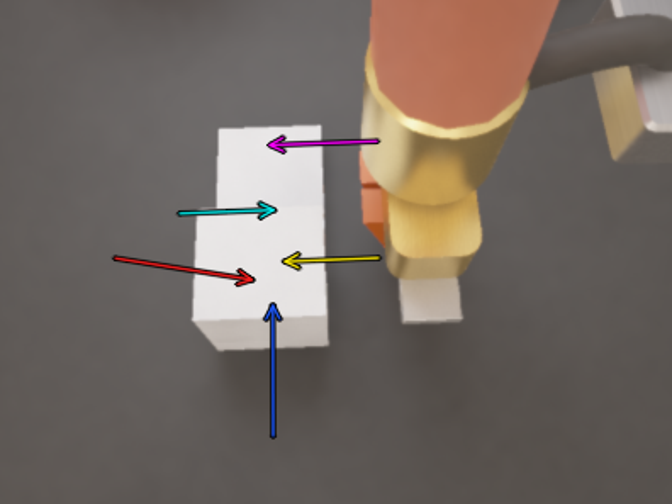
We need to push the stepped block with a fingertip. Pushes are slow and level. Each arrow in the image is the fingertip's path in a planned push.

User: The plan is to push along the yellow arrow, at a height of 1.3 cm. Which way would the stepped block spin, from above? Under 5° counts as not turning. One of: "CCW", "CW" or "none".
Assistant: none
